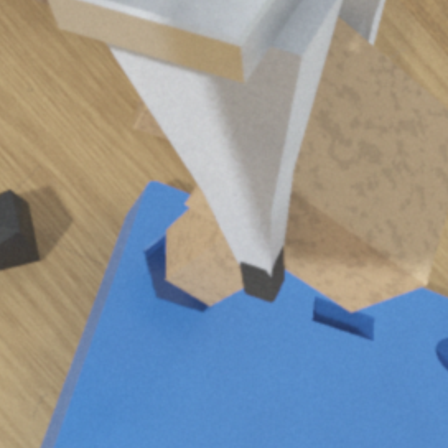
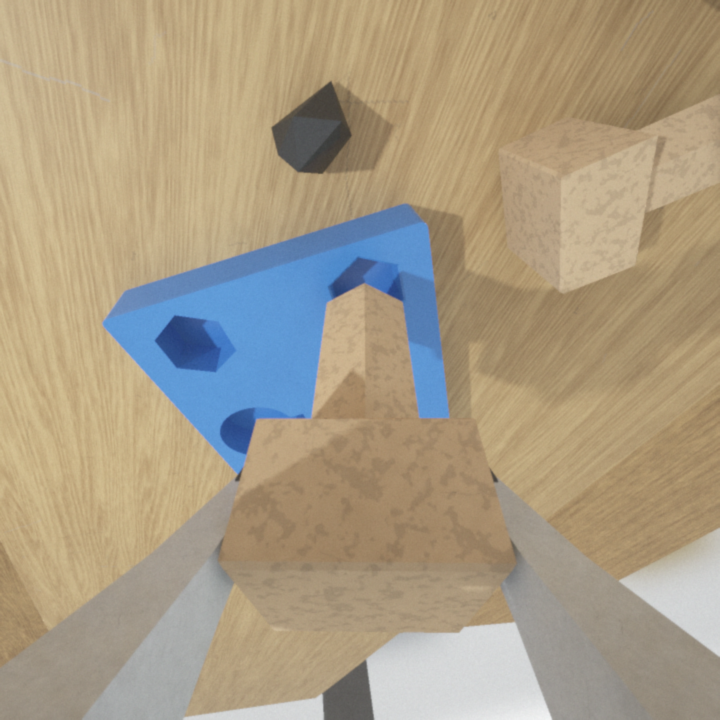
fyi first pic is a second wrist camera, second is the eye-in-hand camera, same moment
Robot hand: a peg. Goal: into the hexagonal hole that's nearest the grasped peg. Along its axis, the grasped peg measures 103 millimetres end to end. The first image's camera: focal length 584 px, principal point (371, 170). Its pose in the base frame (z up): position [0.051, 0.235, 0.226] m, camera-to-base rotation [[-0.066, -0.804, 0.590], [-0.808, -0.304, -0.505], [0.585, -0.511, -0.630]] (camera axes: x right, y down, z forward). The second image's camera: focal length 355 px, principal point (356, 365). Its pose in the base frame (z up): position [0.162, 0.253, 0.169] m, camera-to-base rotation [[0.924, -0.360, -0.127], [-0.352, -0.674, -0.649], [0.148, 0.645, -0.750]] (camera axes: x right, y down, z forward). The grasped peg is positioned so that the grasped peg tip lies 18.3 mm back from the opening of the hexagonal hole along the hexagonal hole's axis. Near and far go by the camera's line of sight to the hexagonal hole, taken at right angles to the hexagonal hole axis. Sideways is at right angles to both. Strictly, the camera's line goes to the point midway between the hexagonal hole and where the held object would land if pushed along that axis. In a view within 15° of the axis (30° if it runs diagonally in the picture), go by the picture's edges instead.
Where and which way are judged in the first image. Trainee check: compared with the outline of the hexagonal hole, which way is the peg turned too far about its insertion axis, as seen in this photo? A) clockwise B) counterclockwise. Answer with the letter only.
A

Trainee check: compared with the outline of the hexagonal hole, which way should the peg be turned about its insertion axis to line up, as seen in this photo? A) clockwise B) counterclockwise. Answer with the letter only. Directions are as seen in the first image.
B

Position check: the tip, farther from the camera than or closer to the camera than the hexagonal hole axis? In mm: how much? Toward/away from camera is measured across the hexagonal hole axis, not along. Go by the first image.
closer, 4.4 mm

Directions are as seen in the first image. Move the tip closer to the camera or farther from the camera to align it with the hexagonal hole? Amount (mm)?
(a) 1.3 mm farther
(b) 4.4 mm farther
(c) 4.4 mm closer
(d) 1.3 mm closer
b

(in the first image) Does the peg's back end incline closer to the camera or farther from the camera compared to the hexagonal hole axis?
closer

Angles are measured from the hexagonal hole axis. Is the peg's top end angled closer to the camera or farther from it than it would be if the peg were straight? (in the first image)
It's angled closer to the camera.
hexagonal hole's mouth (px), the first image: (191, 266)
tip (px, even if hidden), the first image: (208, 257)
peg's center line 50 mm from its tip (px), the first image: (271, 212)
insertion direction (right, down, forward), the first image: [-0.59, 0.51, 0.63]
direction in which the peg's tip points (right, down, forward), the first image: [-0.58, 0.37, 0.73]
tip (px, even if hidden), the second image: (364, 318)
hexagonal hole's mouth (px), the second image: (368, 294)
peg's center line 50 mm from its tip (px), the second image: (365, 410)
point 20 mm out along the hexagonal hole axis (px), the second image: (376, 317)
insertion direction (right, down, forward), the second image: [-0.15, -0.64, 0.75]
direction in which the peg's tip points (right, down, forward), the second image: [0.01, -0.69, 0.73]
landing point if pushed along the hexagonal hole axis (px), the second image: (358, 297)
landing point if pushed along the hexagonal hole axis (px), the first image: (188, 277)
